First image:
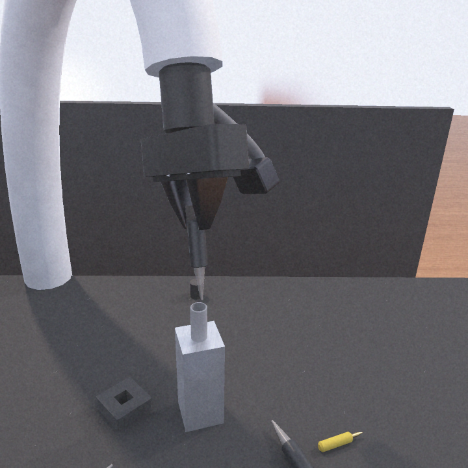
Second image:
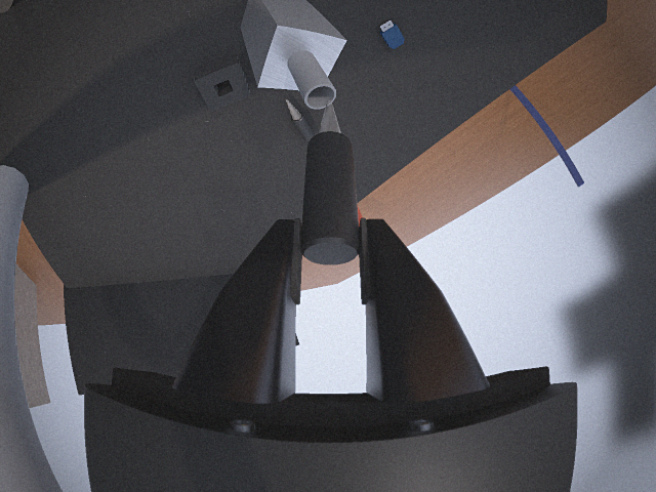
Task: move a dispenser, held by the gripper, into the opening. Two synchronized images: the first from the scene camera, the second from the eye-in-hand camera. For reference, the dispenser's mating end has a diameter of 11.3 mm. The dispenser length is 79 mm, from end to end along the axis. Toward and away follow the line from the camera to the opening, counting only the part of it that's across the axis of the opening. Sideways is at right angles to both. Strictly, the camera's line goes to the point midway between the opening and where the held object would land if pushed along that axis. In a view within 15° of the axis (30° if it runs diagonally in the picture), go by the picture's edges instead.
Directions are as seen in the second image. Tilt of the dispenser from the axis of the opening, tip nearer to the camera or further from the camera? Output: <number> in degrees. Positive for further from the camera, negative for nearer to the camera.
16
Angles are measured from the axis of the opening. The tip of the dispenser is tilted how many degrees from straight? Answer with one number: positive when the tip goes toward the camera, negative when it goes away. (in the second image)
-16°
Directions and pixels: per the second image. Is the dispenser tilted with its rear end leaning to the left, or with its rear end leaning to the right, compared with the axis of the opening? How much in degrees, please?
14 degrees left
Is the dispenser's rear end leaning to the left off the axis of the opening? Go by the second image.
Yes
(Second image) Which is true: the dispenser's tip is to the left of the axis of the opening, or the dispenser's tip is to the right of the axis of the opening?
Right
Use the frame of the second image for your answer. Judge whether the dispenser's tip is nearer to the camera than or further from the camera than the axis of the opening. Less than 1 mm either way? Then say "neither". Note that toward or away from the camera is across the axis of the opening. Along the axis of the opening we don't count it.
Nearer
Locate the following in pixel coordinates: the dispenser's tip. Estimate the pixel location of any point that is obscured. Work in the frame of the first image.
(201, 299)
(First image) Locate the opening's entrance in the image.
(198, 306)
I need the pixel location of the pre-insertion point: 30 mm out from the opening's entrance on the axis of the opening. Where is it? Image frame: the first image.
(198, 281)
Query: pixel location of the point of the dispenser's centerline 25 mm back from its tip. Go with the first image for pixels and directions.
(199, 274)
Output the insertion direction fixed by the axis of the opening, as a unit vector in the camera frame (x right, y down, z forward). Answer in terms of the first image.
[-0.02, 0.89, 0.45]
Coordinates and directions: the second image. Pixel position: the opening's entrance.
(320, 97)
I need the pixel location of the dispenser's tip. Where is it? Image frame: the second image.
(329, 102)
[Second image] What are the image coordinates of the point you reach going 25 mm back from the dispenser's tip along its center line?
(329, 133)
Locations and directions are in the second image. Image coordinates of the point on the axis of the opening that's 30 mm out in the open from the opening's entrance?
(342, 138)
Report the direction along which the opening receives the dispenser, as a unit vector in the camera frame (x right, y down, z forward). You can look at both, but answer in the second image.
[-0.32, -0.90, 0.28]
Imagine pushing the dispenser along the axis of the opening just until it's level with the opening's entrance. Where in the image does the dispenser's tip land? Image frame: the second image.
(323, 92)
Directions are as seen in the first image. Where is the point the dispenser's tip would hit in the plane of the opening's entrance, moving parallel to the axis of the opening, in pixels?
(201, 306)
